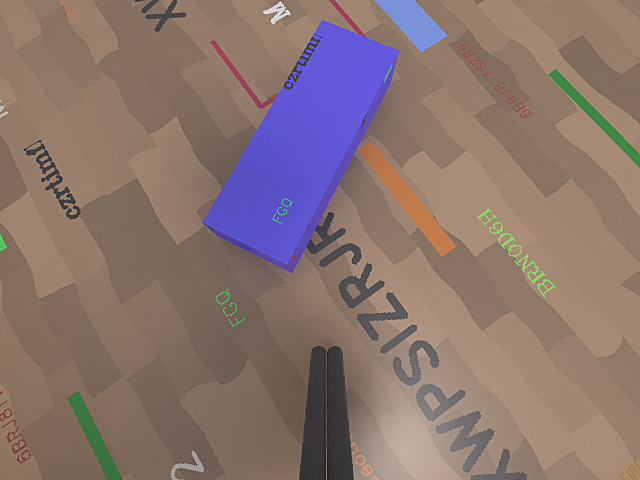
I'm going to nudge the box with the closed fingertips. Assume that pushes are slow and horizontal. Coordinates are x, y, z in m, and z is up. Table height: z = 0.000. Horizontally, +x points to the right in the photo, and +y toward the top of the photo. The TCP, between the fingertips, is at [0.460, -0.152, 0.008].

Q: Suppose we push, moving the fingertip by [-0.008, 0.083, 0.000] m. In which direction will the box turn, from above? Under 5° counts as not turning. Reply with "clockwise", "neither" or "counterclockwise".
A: clockwise
